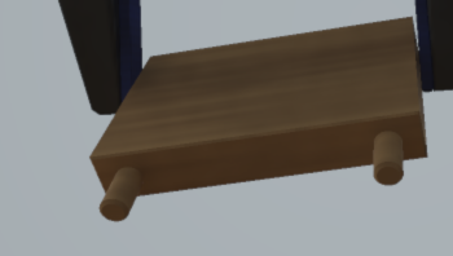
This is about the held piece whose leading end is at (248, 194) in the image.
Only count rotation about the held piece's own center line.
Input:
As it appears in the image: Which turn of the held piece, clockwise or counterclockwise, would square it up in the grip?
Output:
Clockwise
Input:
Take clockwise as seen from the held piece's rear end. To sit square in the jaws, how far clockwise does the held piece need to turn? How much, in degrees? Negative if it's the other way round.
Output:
-4
